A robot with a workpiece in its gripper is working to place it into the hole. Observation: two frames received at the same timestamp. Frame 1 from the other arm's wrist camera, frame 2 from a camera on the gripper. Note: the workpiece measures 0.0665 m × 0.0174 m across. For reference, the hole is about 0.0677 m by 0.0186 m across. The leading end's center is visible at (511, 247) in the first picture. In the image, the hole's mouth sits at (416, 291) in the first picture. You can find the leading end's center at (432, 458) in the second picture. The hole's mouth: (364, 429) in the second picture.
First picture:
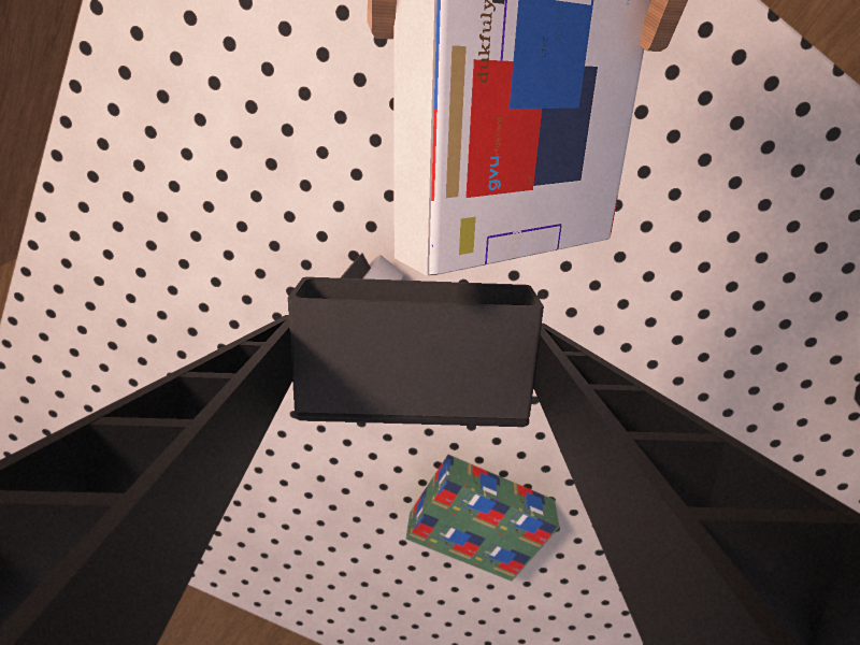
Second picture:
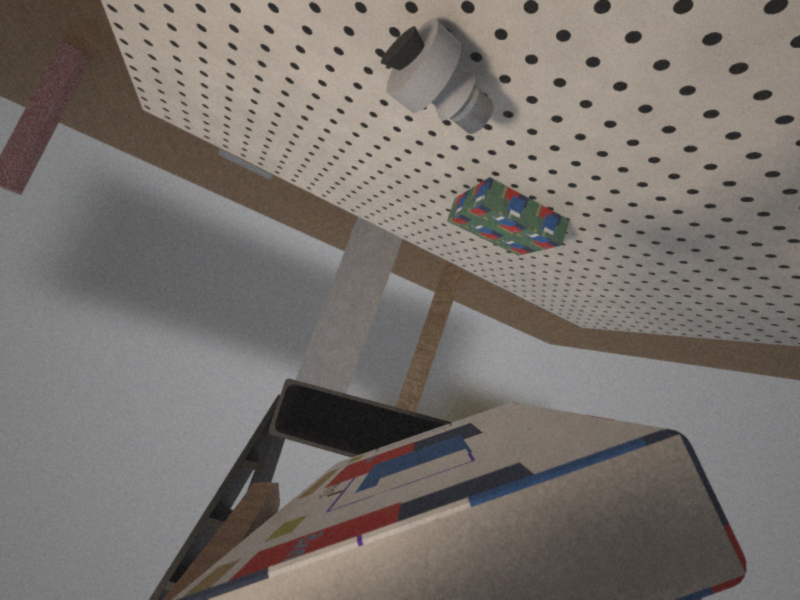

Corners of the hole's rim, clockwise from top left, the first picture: (306, 278), (526, 285), (538, 305), (293, 297)
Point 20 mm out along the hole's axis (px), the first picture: (419, 222)
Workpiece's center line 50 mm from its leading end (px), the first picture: (530, 45)
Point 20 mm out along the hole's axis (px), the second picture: (357, 431)
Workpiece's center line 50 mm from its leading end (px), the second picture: (435, 497)
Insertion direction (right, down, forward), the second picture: [0.03, 0.27, 0.96]
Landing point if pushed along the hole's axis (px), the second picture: (430, 454)
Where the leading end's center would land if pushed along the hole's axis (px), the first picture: (506, 296)
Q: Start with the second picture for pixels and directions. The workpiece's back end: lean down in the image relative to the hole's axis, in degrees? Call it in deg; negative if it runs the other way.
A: 4
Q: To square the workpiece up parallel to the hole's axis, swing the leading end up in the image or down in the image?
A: Down
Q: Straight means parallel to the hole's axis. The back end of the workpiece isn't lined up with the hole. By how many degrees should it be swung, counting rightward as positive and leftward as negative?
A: +2°
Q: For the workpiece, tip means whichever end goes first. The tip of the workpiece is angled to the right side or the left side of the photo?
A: It is angled to the right side.
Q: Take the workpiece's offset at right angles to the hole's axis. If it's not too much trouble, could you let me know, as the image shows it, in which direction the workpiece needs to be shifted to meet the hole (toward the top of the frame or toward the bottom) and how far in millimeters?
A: Toward the top of the frame, 8.6 mm
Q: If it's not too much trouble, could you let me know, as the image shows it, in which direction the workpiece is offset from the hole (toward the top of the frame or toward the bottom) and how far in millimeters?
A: Toward the bottom of the frame, 8.6 mm
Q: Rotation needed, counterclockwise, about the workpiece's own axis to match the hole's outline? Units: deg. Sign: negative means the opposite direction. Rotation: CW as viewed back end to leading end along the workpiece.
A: -33
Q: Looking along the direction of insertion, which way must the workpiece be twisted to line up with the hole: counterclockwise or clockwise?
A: clockwise
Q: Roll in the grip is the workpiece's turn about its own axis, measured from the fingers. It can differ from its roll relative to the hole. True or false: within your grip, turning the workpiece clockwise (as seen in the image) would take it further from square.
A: False
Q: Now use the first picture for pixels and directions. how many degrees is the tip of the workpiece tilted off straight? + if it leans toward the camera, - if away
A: -4°
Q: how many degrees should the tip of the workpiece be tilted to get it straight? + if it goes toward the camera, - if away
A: +4°
